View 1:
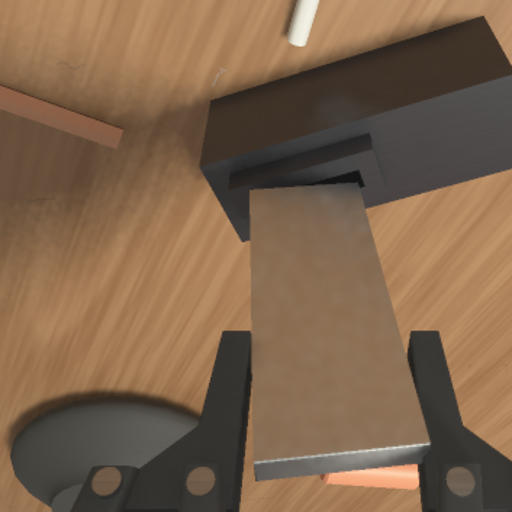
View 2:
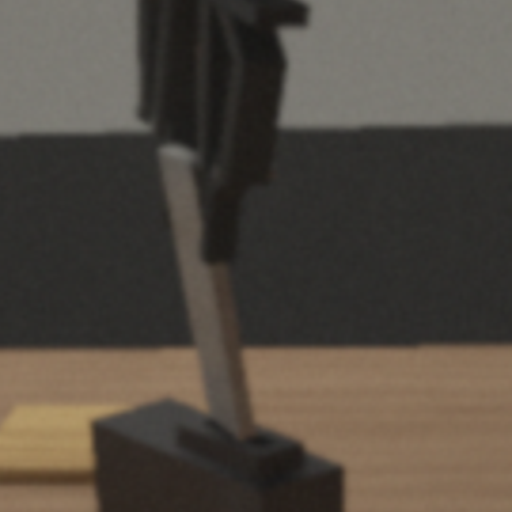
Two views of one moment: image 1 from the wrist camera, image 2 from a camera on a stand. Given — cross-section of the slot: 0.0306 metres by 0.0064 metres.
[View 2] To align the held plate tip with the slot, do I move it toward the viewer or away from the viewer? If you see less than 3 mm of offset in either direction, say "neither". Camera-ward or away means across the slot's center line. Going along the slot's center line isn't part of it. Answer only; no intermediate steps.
neither
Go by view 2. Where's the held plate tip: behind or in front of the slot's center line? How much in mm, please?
2.1 mm in front
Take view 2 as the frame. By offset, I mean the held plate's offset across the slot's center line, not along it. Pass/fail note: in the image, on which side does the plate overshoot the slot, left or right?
Left
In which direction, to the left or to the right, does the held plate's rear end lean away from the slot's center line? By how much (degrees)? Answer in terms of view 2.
7° left
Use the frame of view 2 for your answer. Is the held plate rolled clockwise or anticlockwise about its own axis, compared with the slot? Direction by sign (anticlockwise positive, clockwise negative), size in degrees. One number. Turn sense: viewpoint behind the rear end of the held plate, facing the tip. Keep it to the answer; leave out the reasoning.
-17
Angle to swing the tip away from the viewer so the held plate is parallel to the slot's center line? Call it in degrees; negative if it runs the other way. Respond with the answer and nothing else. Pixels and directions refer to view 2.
1
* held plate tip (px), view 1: (304, 193)
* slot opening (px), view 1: (309, 193)
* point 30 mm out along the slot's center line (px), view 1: (312, 271)
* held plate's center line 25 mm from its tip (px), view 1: (312, 249)
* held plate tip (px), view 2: (232, 425)
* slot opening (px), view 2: (239, 432)
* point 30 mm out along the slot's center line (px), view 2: (233, 336)
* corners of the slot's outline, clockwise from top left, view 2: (200, 422), (217, 417), (278, 441), (261, 447)
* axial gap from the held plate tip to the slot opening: 2.9 mm
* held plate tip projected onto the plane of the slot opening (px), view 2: (233, 434)
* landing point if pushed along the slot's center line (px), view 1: (304, 187)
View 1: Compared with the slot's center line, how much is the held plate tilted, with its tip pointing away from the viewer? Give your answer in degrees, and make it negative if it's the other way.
6
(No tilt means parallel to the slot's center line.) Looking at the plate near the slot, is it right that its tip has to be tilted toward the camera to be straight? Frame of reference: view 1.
Yes
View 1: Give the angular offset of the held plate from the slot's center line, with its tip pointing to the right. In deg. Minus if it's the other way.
-3
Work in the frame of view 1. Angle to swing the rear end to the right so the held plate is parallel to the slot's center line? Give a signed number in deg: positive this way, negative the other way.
-3
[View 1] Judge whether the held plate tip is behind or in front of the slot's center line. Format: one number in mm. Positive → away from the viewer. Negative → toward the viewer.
-2.4
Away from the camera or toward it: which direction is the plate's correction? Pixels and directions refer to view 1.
Away from the camera.
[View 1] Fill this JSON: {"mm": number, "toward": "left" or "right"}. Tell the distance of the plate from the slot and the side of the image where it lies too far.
{"mm": 1.4, "toward": "left"}
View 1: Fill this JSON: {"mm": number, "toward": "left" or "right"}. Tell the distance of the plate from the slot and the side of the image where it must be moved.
{"mm": 1.4, "toward": "right"}
